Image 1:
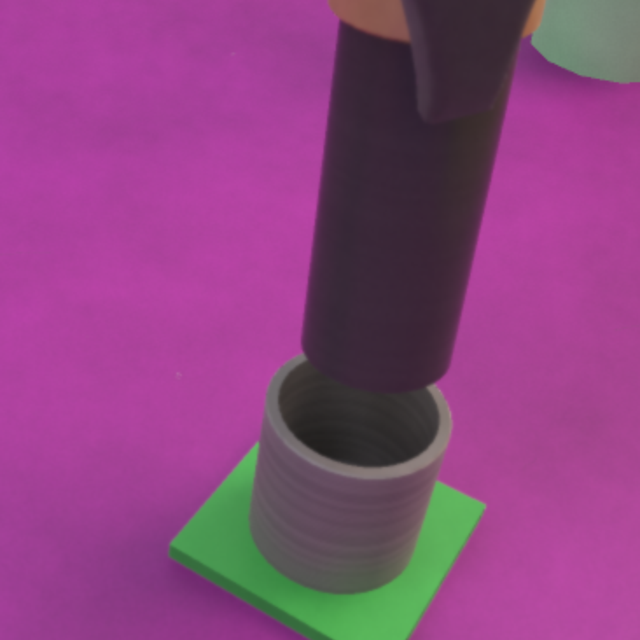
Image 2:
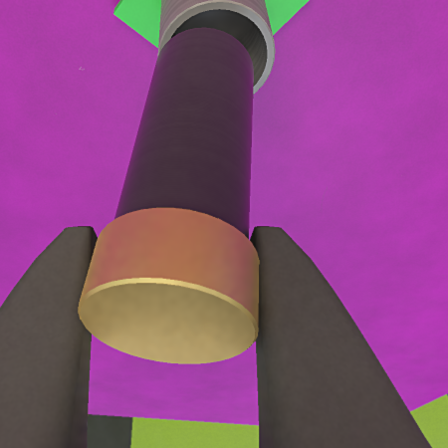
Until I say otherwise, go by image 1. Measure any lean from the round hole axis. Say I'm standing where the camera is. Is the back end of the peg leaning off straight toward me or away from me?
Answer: Away
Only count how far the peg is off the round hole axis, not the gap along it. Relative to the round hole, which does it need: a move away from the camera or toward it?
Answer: toward
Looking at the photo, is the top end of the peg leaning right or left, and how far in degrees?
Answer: Left, 3°
